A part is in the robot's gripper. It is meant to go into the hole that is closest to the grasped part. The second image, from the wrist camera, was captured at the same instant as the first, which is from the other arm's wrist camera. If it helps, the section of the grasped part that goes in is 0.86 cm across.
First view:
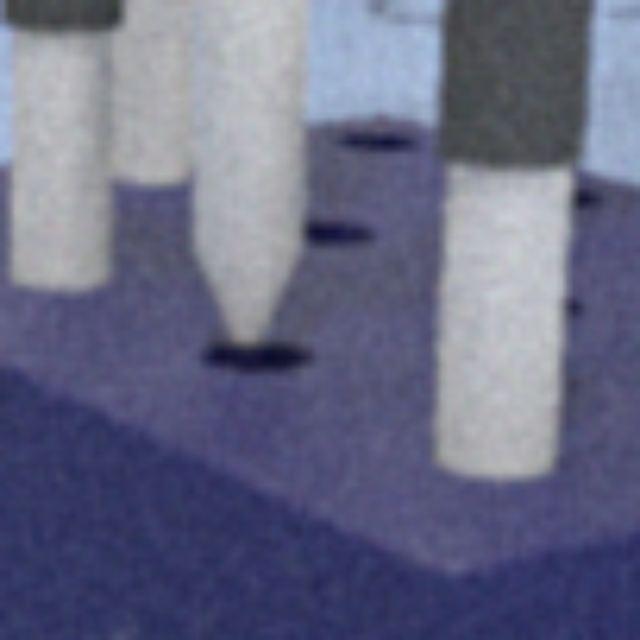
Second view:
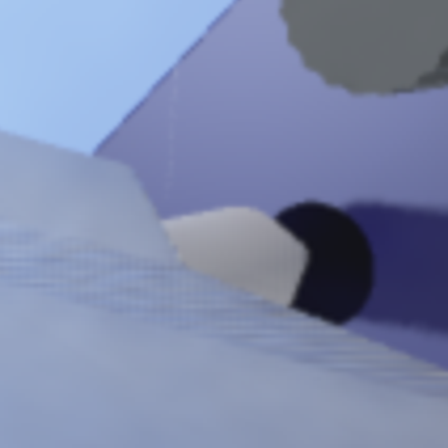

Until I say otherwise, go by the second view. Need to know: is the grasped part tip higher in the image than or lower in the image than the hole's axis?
higher
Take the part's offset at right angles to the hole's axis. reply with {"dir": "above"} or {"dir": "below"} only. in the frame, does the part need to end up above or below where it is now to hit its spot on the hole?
{"dir": "below"}
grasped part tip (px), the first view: (245,339)
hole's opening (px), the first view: (257,356)
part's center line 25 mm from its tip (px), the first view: (253,26)
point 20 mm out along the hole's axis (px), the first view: (263,109)
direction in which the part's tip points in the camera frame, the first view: [-0.02, 0.95, 0.30]
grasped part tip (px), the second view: (293,255)
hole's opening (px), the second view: (314,266)
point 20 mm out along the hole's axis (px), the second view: (172,302)
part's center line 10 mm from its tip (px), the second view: (224,272)
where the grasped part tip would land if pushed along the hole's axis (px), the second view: (304,253)
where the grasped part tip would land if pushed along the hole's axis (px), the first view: (244,359)
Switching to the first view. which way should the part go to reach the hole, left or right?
right
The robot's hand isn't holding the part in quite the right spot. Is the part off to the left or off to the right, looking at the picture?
It's off to the left.
